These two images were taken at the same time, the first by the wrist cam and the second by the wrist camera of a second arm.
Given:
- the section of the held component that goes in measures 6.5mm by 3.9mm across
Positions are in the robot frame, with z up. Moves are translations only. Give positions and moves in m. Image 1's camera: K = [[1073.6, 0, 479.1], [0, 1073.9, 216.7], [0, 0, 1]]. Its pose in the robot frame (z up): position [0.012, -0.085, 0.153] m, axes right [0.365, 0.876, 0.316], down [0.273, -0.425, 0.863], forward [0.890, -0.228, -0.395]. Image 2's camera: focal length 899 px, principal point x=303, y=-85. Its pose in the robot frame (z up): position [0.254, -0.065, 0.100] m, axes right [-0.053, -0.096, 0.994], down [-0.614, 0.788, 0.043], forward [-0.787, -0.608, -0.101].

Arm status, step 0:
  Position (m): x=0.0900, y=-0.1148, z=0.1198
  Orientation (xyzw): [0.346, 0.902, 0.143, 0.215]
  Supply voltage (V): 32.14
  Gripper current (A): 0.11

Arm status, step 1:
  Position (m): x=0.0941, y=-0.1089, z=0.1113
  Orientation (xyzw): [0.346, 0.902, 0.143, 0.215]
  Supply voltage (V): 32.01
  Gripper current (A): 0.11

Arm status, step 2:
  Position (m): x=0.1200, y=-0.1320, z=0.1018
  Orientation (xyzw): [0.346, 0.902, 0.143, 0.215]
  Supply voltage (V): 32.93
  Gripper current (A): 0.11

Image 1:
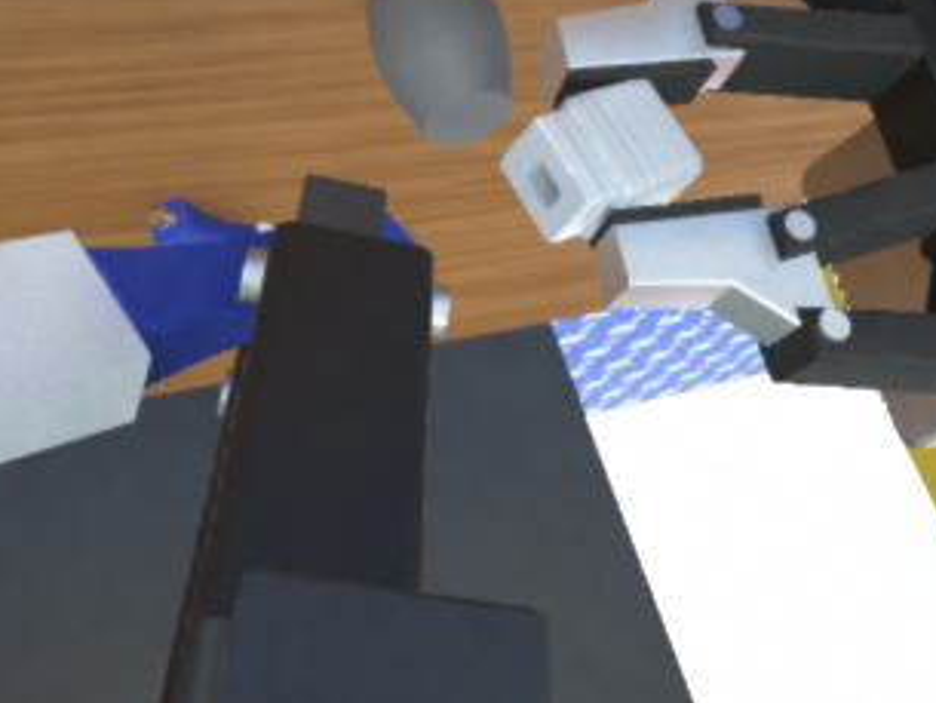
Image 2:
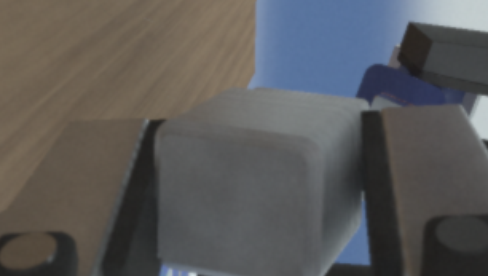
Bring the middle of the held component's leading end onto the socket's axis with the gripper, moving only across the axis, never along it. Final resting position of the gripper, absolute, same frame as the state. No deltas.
x=0.1211, y=-0.1346, z=0.0980
